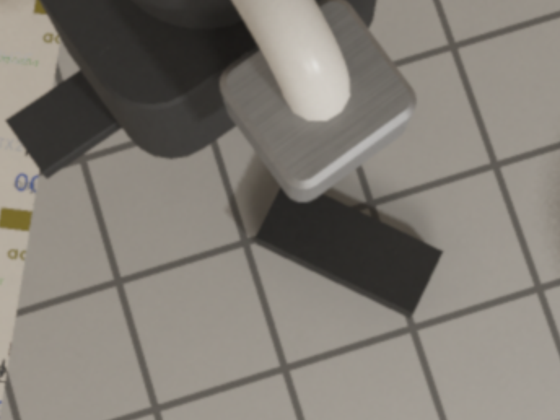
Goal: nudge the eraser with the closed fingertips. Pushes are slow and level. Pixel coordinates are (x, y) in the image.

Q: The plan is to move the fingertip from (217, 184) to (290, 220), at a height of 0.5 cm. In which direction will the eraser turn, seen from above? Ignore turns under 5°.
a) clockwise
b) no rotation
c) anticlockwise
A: b
